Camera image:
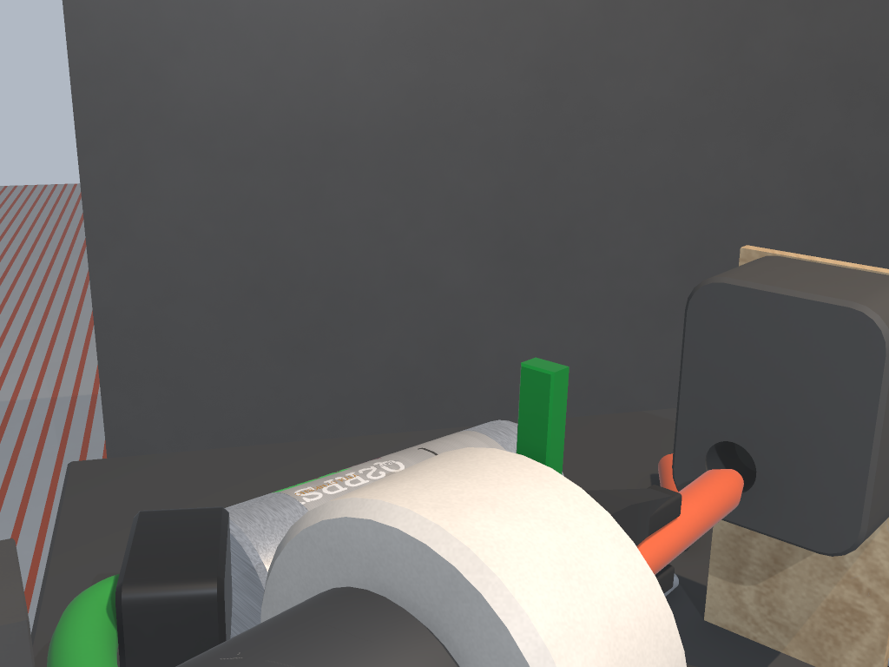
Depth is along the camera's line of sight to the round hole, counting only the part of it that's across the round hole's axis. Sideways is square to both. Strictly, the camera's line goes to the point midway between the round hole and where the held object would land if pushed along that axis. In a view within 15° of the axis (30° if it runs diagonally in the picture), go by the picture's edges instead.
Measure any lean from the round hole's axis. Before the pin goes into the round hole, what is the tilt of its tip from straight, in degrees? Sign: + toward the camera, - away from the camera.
+1.9°
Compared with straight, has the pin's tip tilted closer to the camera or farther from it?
Closer to the camera.
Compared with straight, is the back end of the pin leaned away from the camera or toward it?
Away from the camera
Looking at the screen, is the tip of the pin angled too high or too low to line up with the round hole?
Too high
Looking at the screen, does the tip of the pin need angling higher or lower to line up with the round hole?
Lower
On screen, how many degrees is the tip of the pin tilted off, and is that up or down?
1.6°, up
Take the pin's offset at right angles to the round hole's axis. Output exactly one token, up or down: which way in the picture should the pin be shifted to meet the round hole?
up
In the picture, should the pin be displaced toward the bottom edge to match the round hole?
No
